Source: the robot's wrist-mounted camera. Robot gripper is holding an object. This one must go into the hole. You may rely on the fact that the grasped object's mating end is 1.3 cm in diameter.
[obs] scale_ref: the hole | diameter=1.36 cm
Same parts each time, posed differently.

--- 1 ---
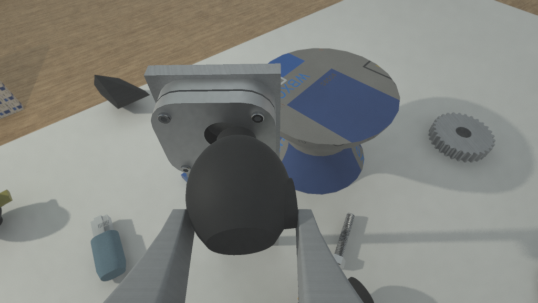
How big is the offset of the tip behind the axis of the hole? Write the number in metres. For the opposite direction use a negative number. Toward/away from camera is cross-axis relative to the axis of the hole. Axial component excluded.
-0.001
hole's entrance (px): (224, 136)

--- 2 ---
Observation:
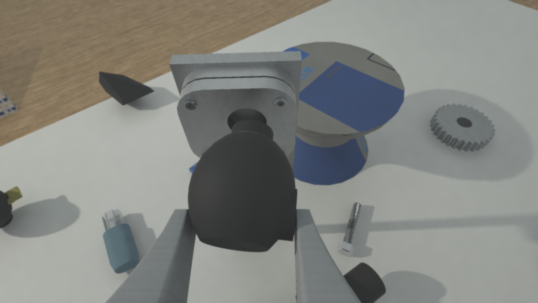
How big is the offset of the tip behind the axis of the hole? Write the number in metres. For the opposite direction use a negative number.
-0.005
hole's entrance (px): (247, 122)

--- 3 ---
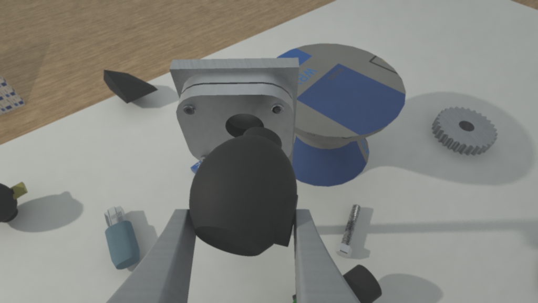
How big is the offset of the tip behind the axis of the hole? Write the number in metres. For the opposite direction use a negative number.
-0.004
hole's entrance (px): (244, 127)

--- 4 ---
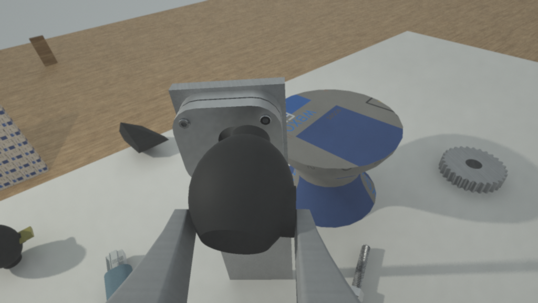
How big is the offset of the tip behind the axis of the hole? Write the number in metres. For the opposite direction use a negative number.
-0.010
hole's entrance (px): (236, 141)

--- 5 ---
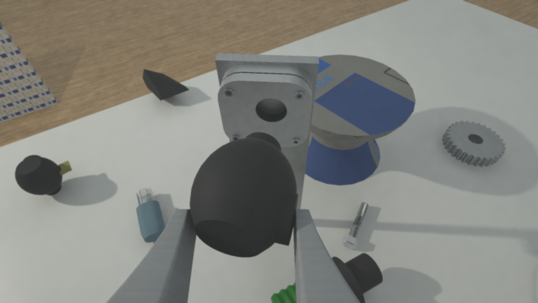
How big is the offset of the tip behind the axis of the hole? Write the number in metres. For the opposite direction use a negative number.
-0.011
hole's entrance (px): (271, 110)

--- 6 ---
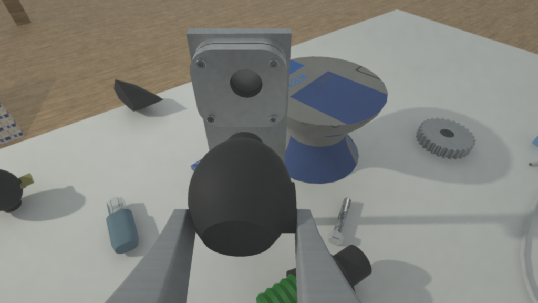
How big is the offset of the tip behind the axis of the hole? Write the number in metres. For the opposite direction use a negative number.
0.002
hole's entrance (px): (246, 84)

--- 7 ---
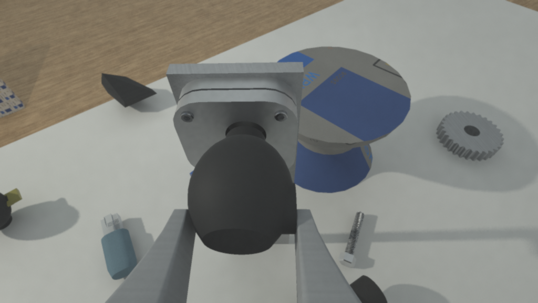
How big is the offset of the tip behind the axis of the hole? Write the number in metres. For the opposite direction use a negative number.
0.000
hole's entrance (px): (245, 135)

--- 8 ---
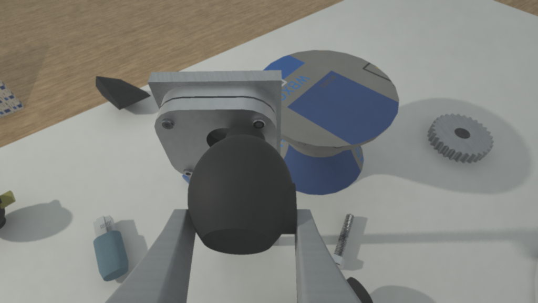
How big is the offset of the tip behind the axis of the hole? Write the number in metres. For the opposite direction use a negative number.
-0.004
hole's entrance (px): (226, 141)
